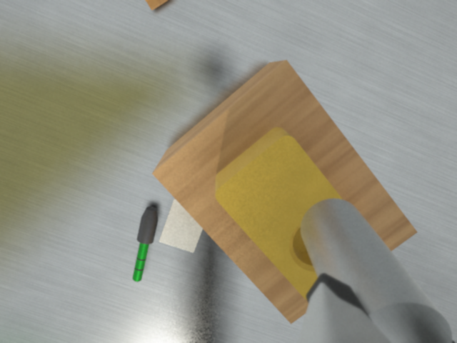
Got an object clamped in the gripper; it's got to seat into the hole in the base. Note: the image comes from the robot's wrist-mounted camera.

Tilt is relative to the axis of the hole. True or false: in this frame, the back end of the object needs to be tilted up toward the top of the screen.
True
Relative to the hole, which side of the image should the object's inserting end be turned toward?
Left
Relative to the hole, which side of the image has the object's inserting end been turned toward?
Right
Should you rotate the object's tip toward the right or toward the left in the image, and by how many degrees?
Toward the left, 2°
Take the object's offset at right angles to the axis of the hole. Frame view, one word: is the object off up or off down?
up
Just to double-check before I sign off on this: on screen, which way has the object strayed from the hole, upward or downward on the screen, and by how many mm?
Upward, 21.7 mm
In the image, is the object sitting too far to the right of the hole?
No
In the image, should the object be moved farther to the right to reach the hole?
Yes
